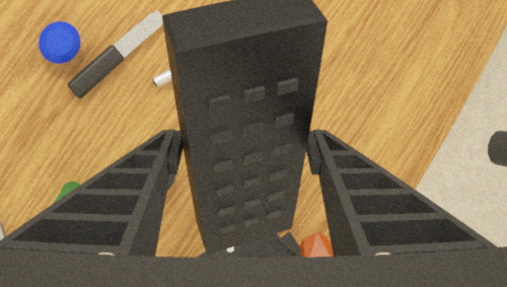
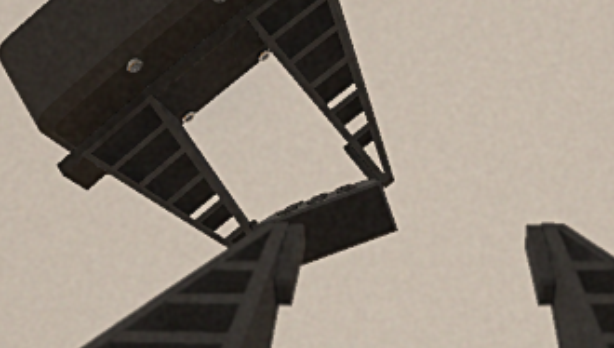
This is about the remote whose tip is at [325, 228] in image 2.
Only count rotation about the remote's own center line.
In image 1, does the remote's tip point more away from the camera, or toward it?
Away
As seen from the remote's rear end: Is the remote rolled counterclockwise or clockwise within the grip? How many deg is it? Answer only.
Counterclockwise, 18.9°
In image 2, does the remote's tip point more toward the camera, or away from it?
Toward
